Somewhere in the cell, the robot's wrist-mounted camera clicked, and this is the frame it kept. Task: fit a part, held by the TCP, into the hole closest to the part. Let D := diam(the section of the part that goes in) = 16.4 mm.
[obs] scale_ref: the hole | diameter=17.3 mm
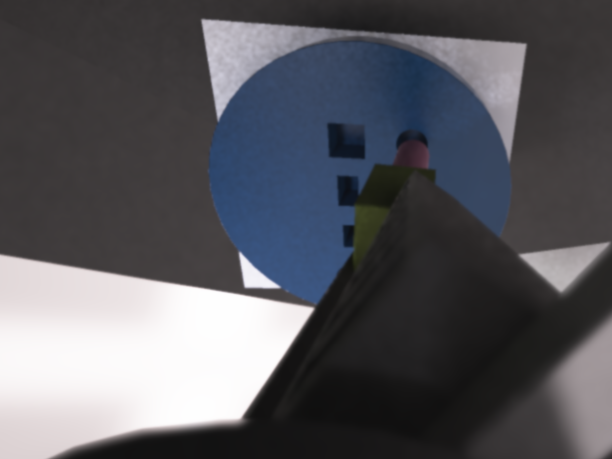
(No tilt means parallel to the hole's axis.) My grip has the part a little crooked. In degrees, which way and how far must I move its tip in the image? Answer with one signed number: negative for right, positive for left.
2.6°
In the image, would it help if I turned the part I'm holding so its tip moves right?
No
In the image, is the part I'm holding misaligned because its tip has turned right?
Yes
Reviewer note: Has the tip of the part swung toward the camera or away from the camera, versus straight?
The tip has swung 3.7° away from the camera.
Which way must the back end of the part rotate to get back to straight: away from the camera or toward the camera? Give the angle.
Away from the camera, 3.7°
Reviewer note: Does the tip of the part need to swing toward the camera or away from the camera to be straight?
The tip needs to swing 3.7° toward the camera.
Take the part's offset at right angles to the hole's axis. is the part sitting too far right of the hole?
yes
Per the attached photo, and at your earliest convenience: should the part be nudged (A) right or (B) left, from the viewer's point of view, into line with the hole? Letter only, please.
B
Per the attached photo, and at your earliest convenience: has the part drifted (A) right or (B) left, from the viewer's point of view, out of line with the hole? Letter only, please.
A
